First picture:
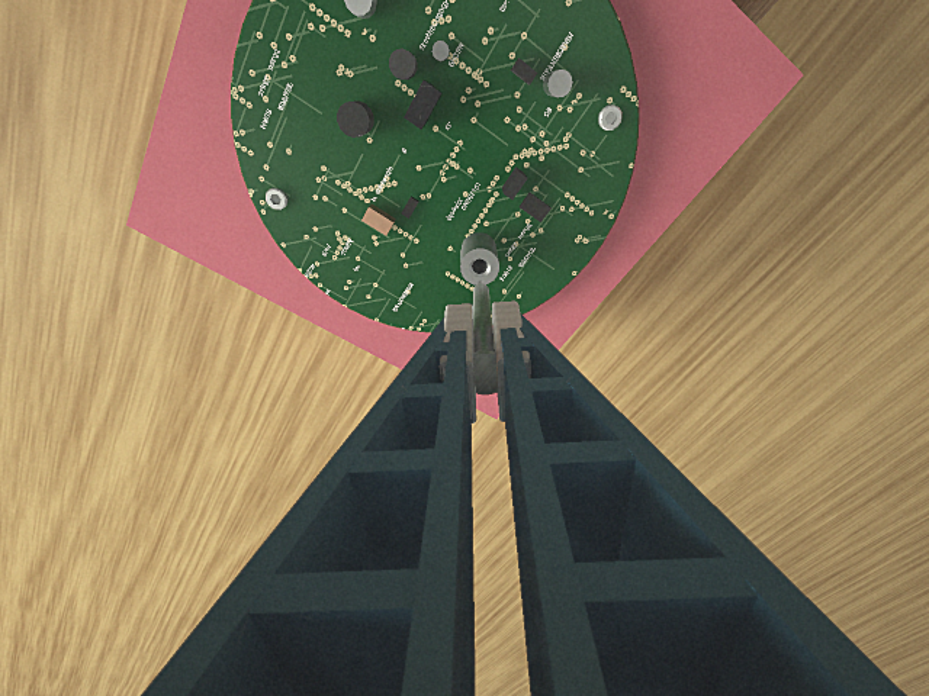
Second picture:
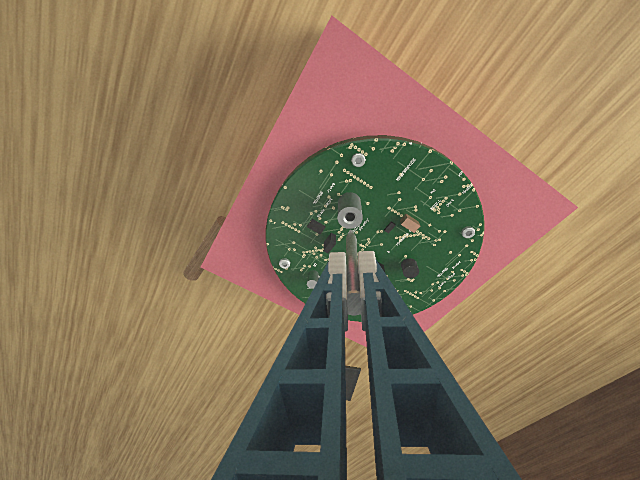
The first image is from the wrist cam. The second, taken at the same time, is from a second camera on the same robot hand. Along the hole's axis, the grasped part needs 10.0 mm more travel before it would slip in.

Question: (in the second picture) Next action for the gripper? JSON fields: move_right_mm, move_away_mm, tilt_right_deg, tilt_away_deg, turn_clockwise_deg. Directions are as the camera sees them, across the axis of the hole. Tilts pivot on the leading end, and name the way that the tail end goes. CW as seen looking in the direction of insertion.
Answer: {"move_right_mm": -0.1, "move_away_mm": 0.0, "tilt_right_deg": 0, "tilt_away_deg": 0, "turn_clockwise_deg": 0}

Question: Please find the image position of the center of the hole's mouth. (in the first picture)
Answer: (479, 267)

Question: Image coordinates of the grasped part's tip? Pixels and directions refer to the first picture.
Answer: (480, 281)

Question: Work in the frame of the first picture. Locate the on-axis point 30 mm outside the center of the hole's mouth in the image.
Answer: (482, 318)

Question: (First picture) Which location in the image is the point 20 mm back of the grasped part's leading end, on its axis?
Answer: (482, 318)

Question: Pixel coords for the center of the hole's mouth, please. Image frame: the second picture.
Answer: (350, 218)

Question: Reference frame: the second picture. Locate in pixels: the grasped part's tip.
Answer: (350, 230)

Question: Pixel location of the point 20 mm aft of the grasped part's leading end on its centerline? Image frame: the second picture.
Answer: (352, 260)

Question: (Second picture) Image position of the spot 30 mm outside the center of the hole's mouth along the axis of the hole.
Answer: (351, 260)

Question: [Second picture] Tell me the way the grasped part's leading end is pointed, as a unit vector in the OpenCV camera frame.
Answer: [0.05, -0.52, 0.85]

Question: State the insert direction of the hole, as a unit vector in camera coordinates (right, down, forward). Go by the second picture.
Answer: [0.06, -0.53, 0.85]

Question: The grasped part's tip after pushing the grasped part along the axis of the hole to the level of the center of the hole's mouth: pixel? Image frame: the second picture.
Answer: (350, 218)

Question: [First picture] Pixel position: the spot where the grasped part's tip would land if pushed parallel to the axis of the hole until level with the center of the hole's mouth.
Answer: (479, 267)
